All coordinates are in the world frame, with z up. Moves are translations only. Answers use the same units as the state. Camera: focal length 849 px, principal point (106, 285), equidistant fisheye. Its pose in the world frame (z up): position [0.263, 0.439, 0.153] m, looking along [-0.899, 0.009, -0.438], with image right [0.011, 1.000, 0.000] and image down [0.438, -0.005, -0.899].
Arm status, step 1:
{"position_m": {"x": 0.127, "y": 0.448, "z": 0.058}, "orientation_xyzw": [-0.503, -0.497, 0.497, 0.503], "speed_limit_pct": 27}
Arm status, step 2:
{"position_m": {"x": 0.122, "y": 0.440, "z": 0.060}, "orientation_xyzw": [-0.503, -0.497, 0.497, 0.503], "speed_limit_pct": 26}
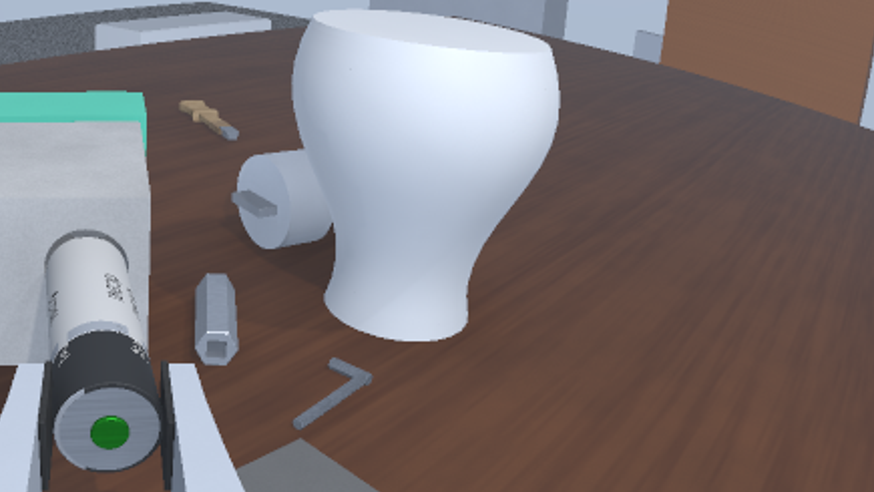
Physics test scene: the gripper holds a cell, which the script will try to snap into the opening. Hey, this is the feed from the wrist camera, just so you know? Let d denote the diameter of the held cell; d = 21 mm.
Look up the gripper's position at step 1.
{"x": 0.127, "y": 0.448, "z": 0.058}

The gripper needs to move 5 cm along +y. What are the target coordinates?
{"x": 0.122, "y": 0.490, "z": 0.060}

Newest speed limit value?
26%
